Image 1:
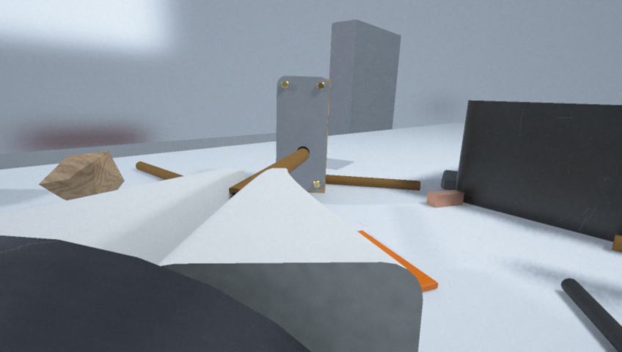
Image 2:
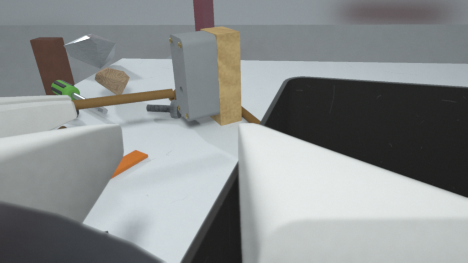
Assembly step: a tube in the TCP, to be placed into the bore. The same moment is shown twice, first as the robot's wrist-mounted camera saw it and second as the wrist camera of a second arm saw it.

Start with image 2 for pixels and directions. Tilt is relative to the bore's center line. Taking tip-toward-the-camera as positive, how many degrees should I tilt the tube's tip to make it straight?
-6 degrees
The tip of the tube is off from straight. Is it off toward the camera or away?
toward
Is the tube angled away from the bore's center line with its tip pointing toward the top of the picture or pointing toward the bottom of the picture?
Down
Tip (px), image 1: (302, 154)
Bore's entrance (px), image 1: (303, 152)
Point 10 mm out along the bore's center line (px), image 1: (301, 155)
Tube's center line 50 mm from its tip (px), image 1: (283, 167)
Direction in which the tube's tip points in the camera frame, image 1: [0.17, -0.19, 0.97]
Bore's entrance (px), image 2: (181, 91)
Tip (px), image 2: (172, 93)
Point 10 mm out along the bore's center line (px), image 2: (171, 93)
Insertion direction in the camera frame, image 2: [0.88, -0.24, 0.41]
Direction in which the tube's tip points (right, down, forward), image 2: [0.93, -0.16, 0.33]
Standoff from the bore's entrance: 9.0 mm
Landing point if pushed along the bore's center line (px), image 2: (181, 91)
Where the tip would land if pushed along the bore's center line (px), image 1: (303, 152)
